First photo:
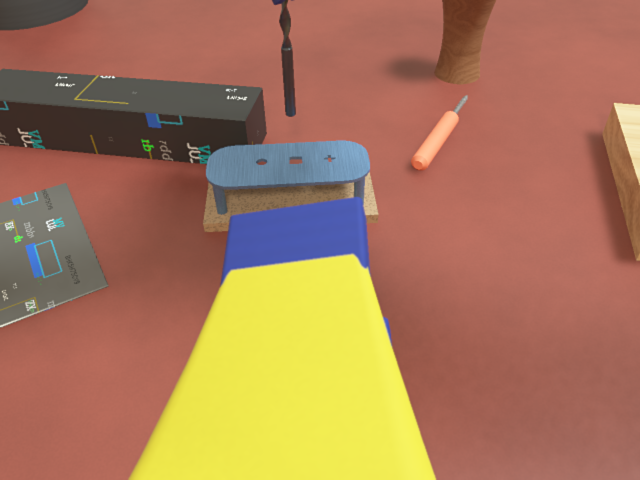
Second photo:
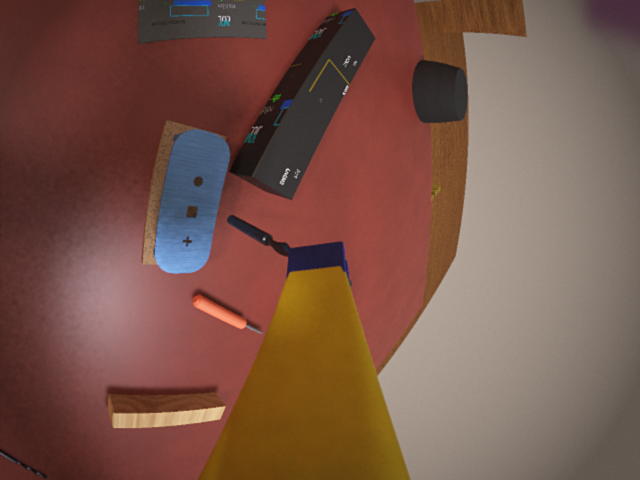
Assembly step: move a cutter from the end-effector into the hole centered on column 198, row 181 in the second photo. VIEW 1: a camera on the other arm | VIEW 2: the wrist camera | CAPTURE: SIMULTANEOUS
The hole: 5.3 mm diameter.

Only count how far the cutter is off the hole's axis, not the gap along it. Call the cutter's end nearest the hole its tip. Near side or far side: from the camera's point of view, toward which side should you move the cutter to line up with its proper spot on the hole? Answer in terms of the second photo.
Near side
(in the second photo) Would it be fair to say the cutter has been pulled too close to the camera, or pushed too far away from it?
pushed
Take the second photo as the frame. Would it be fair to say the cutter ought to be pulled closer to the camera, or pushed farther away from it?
pulled
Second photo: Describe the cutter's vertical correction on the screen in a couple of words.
Move it up
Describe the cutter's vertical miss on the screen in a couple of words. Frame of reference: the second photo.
Too far down
